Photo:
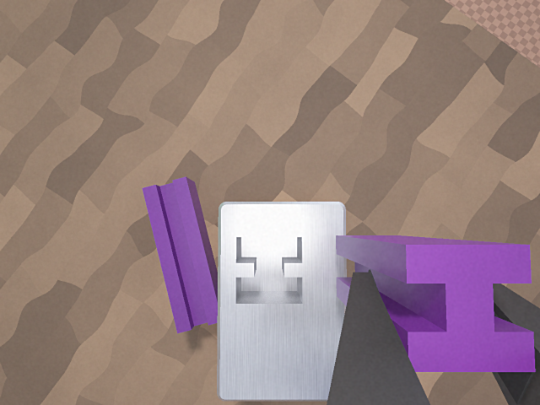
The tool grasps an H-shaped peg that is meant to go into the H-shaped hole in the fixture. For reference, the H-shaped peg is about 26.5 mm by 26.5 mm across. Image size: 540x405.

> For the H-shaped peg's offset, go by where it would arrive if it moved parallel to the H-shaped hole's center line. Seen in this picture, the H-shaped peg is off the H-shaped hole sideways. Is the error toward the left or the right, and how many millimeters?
Toward the right, 42.8 mm

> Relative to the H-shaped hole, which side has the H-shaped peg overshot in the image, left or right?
Right

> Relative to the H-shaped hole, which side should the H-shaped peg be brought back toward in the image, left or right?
Left

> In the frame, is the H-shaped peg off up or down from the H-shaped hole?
up
